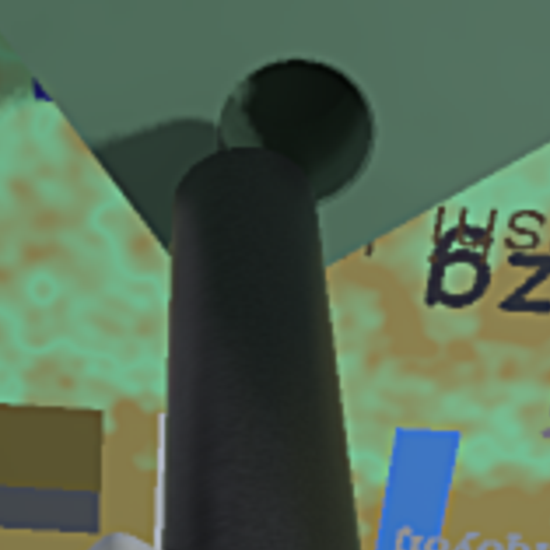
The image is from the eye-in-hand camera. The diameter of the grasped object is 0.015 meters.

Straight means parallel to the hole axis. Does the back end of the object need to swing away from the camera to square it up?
No
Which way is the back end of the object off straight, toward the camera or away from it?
Away from the camera, by 6°.
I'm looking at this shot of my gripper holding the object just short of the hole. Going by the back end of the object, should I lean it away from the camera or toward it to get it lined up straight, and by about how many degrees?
Toward the camera, 6°
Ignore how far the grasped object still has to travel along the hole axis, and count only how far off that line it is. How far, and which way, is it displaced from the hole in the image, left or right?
5.5 mm left
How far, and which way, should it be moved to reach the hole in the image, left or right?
5.5 mm right
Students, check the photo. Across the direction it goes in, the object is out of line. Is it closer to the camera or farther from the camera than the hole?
Farther
